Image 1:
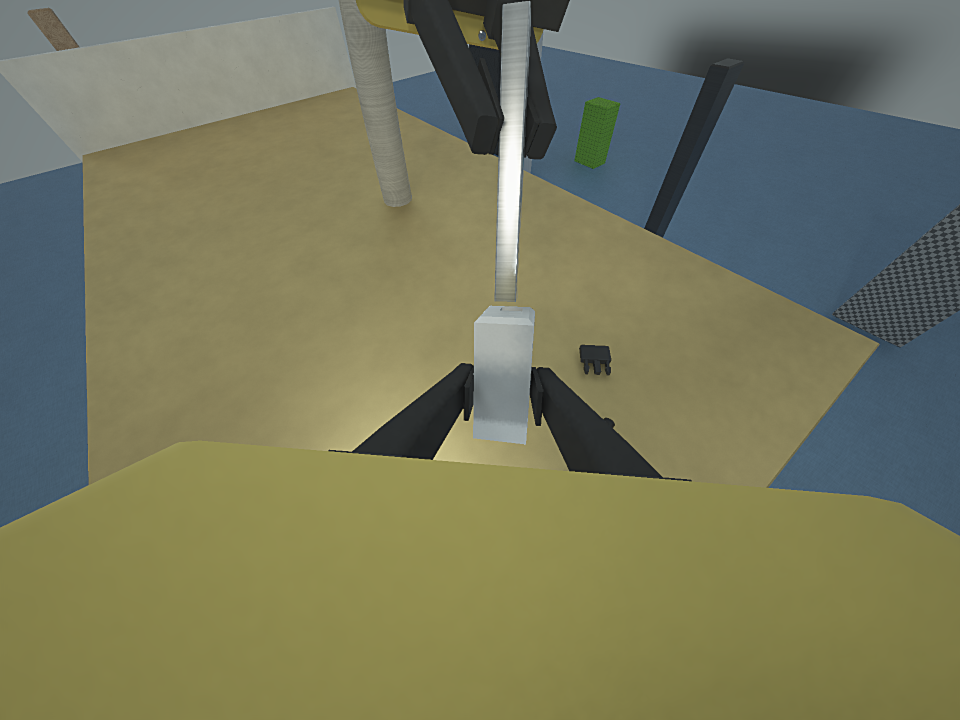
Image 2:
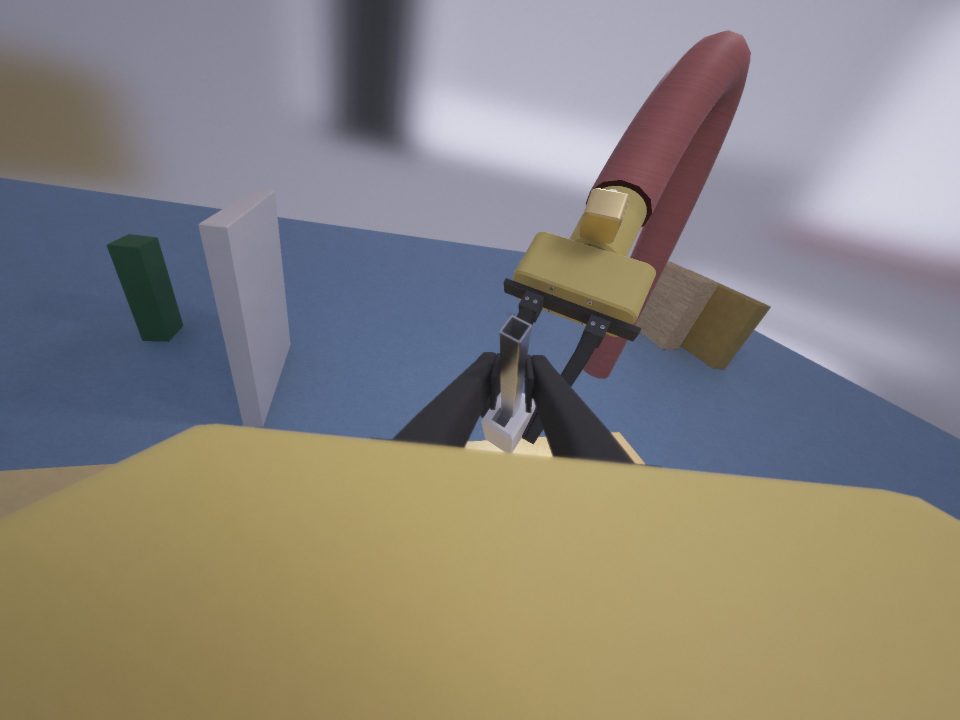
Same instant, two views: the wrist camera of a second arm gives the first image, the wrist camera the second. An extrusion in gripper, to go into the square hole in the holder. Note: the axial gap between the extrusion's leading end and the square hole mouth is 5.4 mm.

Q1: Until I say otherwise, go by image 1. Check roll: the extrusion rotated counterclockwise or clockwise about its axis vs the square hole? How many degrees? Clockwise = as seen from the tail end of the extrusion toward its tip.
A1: 0.0°
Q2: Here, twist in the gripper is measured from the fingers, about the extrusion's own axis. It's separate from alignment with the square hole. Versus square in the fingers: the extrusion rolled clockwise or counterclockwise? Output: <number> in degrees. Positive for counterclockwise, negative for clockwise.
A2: -28.0
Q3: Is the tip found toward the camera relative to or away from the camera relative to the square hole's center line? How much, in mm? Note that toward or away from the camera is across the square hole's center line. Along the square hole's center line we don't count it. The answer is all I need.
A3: toward, 7 mm
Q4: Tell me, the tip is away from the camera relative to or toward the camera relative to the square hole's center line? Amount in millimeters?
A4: toward, 7 mm
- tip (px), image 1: (505, 300)
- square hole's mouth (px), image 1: (511, 308)
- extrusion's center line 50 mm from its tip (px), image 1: (510, 182)
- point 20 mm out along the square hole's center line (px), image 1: (513, 267)
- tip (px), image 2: (510, 408)
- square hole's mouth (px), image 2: (502, 417)
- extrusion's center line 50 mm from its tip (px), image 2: (512, 381)
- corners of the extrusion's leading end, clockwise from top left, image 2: (508, 398), (520, 406), (513, 418), (500, 410)
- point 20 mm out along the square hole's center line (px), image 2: (501, 408)
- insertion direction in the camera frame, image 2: [0.09, 0.45, 0.89]
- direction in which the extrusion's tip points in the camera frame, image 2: [0.09, 0.45, 0.89]
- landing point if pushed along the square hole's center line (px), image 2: (510, 410)
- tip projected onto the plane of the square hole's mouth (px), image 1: (505, 311)
